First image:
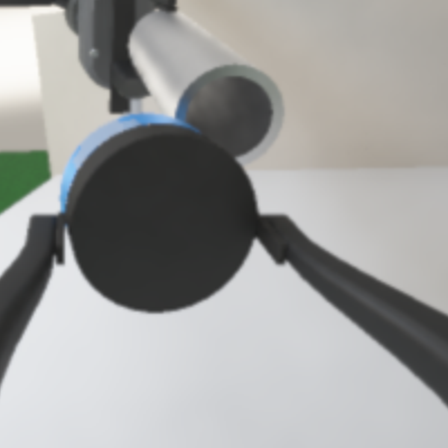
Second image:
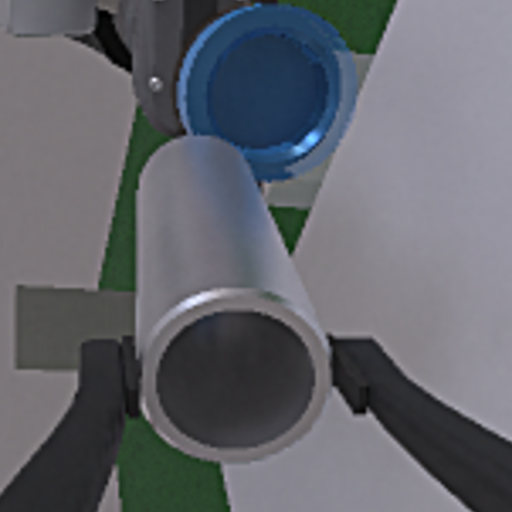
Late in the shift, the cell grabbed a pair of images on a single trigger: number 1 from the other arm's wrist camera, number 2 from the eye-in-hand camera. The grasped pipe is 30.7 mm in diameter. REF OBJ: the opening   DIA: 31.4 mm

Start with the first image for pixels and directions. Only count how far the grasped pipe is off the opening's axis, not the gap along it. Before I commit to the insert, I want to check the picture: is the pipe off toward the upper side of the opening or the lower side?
It's off toward the upper side in the picture.
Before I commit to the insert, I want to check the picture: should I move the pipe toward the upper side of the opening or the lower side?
Move it toward the lower side in the picture.
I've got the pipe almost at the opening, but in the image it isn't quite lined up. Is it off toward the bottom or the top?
top
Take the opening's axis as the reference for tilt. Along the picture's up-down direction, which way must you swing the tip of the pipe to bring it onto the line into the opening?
Upward
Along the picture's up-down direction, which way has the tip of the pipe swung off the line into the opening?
Downward
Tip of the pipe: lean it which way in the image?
Right
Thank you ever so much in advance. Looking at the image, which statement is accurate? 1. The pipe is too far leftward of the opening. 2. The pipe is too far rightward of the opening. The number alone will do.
2
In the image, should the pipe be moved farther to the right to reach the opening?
No
